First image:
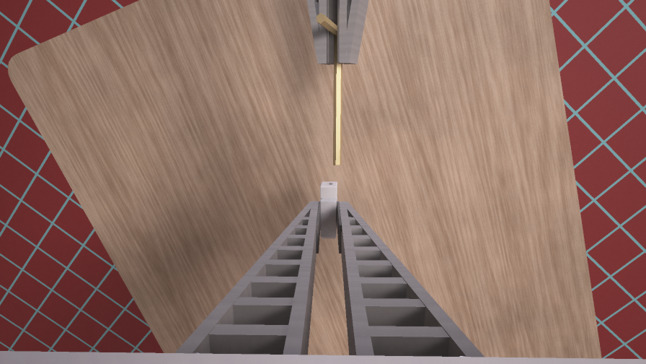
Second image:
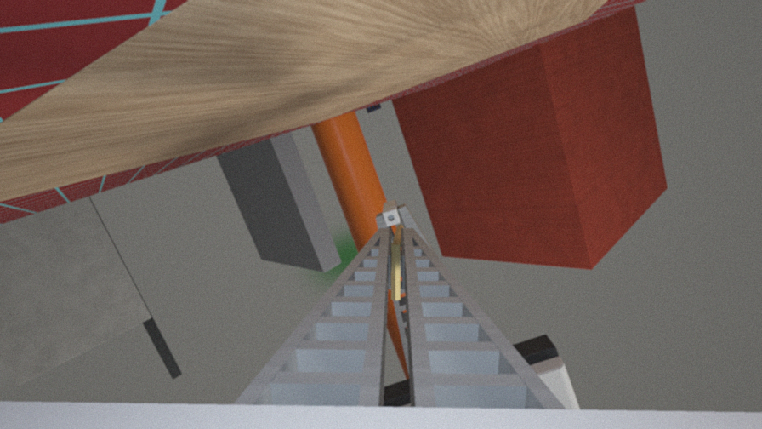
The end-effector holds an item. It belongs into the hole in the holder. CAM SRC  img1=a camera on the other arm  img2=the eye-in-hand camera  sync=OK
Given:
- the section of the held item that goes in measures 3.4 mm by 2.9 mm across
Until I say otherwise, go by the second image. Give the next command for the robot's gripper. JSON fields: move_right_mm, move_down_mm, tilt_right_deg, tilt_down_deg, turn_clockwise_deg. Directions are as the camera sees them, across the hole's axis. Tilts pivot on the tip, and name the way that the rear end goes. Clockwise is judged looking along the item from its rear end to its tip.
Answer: {"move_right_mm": -4.5, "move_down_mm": -2.2, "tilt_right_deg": 3, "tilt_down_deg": 8, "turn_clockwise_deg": -17}
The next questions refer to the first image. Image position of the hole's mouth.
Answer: [328, 183]
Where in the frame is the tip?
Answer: [337, 165]
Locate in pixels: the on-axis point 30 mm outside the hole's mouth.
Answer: [328, 110]
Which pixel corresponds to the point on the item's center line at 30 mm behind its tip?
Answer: [337, 87]
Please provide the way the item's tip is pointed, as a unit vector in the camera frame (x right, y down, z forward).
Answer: [0.00, 0.99, 0.15]
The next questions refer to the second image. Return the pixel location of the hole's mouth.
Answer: [391, 218]
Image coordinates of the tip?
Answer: [400, 227]
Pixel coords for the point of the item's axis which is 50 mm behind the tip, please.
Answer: [395, 248]
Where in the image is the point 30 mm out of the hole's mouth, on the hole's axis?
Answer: [390, 236]
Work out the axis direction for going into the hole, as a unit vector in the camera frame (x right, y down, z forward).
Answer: [0.04, -0.24, 0.97]
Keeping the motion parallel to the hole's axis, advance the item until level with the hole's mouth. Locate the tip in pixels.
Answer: [400, 222]
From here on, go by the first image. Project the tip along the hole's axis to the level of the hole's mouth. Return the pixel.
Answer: [337, 186]
